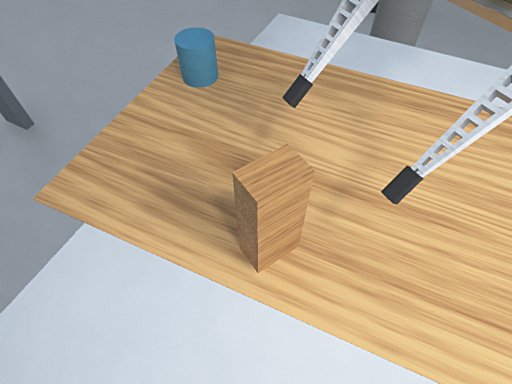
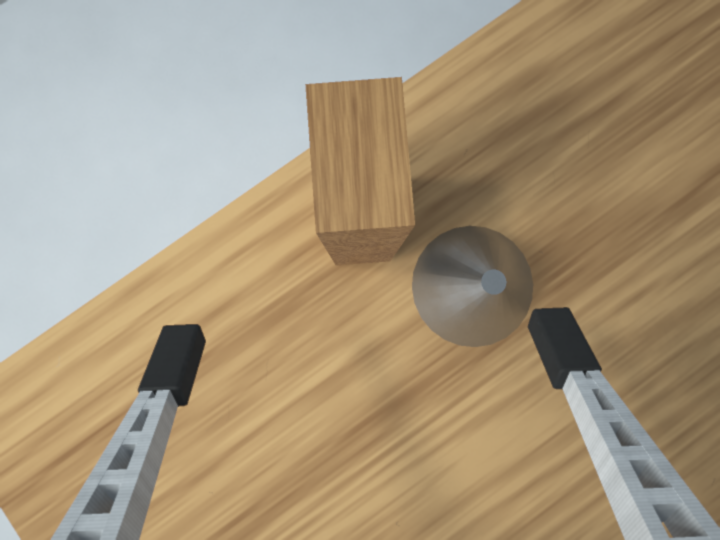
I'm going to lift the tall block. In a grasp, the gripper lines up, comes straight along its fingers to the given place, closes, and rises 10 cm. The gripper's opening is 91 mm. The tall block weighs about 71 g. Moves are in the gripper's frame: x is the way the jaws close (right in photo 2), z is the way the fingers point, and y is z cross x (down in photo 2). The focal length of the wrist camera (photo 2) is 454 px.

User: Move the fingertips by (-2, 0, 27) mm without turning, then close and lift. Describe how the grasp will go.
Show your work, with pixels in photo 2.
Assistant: Open fingertips: (217, 271) and (497, 258)
Their height above the table: 79 mm
Way in: clear.
Between the pads: nothing. They close 8 mm to the side of it.
Answer: The fingers miss it, and close on air.

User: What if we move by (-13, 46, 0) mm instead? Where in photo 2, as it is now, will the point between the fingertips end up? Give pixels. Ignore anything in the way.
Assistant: (333, 417)

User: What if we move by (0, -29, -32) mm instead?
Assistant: (370, 346)

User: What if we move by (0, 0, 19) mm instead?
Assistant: (364, 280)

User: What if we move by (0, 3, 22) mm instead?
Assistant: (365, 280)

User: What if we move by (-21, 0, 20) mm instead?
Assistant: (295, 280)

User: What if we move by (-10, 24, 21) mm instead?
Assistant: (338, 329)

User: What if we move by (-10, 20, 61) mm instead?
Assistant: (336, 249)

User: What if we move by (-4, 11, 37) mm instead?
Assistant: (350, 269)
